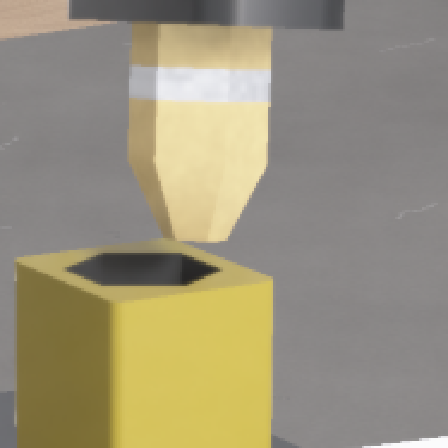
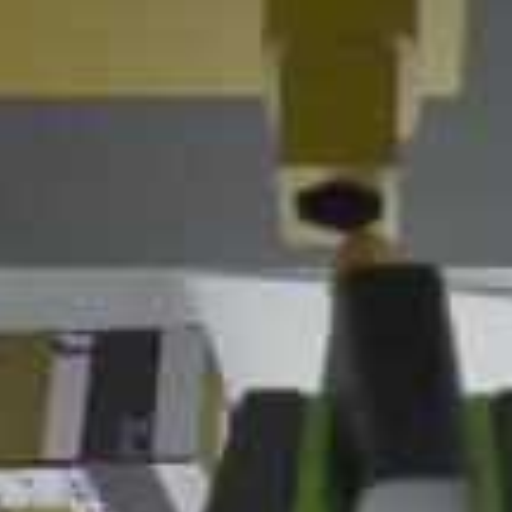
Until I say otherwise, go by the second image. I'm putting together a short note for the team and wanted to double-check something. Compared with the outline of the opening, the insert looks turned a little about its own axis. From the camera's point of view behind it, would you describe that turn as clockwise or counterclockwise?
Clockwise

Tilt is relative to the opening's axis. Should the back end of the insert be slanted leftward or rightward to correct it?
It should be slanted leftward.

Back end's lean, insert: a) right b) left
a

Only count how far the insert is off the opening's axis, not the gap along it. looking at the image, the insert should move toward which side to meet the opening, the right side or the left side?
the left side

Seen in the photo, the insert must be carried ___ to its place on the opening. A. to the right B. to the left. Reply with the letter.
B

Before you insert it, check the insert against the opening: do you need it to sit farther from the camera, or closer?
Closer

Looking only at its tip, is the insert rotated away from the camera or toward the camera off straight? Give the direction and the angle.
Away from the camera, 8.2°

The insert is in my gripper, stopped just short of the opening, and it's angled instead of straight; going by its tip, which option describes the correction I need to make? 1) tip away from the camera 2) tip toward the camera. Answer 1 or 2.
2
